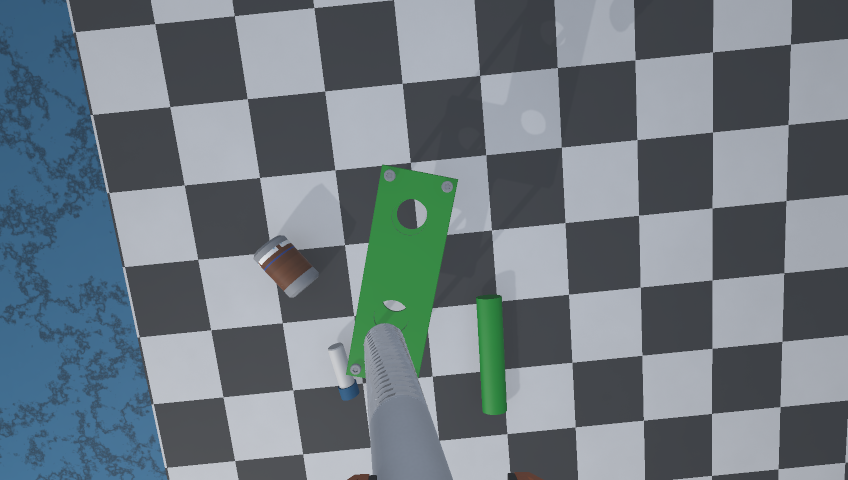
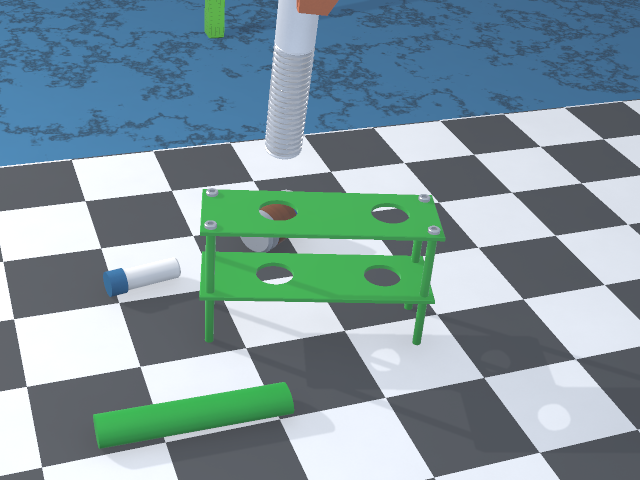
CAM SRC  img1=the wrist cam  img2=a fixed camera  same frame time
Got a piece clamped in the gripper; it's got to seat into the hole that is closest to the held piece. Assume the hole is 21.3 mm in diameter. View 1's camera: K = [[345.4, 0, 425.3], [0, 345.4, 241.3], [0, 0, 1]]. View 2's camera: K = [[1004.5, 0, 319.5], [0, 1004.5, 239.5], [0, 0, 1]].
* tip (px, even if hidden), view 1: [383, 341]
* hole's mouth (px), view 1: [391, 317]
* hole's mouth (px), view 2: [278, 210]
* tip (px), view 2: [283, 148]
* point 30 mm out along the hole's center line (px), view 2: [281, 161]
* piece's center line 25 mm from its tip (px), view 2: [287, 109]
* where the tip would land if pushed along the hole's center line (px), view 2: [279, 209]
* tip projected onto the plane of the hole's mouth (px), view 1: [390, 316]
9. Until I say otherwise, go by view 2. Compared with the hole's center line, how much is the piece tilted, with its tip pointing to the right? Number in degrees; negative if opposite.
-2
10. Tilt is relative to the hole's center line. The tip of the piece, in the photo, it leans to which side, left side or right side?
left
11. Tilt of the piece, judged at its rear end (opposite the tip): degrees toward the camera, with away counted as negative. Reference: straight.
11°
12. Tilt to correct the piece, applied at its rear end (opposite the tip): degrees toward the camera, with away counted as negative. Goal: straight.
-11°
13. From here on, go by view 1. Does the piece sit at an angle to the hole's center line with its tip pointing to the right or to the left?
left
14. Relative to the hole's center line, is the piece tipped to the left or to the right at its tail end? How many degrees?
right, 11°
